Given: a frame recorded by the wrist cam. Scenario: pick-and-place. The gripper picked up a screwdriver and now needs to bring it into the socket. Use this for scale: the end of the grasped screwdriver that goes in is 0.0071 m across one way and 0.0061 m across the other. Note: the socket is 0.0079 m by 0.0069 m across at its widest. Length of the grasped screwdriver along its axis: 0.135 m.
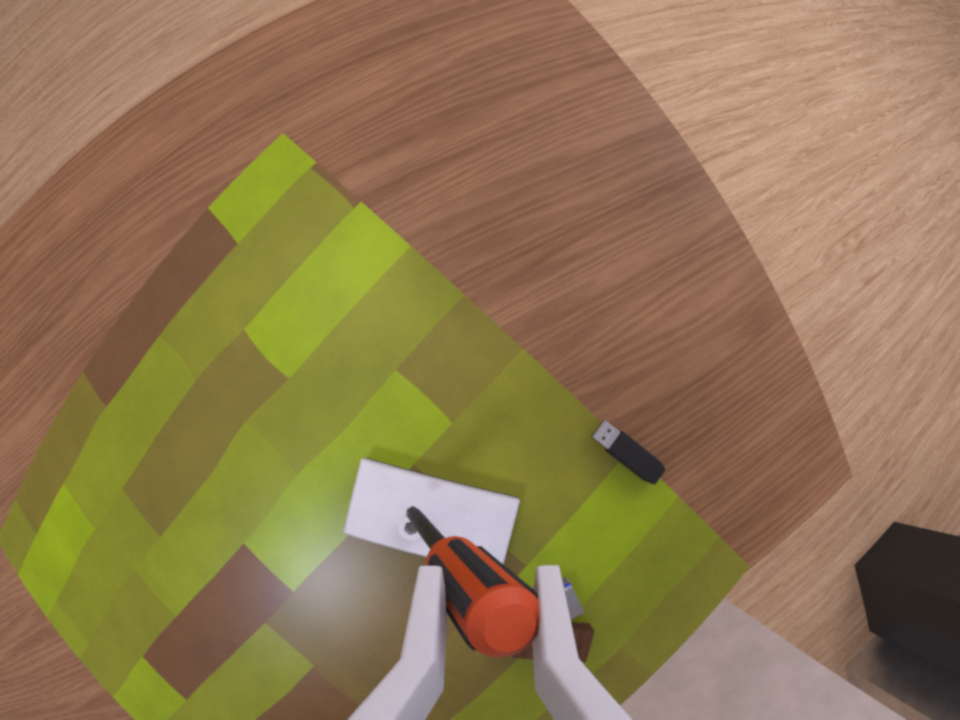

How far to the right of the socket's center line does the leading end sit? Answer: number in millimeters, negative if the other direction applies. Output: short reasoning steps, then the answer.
Leading end at x=412, y=512, socket at x=411, y=528
Gap along the axis ≈ 18.2 mm
Pushed straight in, it lands at x=415, y=507
Its miss has a component of 4.7 px right
Scale that way ≈ 1.91 px/mm
Offset = 4.7 / 1.91 = 2.5 mm
So: 2.5

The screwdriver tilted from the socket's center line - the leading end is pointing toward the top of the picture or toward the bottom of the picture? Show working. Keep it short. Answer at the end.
Leading end at x=412, y=512
50 mm back along its center line: x=432, y=537
If it were straight, that would be at x=402, y=531
The difference has a component of 5.9 px toward the bottom of the picture
At about 2.53 px/mm, that's 5.9 / 2.53 = 2.3 mm
Its tail end leans asin(2.3 / 50) = 3° that way, so its leading end points toward the top of the picture
So: Up

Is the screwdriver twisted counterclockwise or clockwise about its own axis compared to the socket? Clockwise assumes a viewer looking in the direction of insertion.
Counterclockwise

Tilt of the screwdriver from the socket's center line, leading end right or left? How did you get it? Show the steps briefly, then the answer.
Leading end at x=412, y=512
50 mm back along its center line: x=432, y=537
If it were straight, that would be at x=402, y=531
The difference has a component of 30.2 px right
At about 2.62 px/mm, that's 30.2 / 2.62 = 11.5 mm
Its tail end leans asin(11.5 / 50) = 13° that way, so its leading end points left
So: Left

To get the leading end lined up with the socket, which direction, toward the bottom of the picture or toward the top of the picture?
Down

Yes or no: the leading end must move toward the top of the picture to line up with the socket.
No
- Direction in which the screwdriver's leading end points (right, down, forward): [-0.30, 0.12, 0.95]
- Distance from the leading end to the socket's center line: 11.4 mm
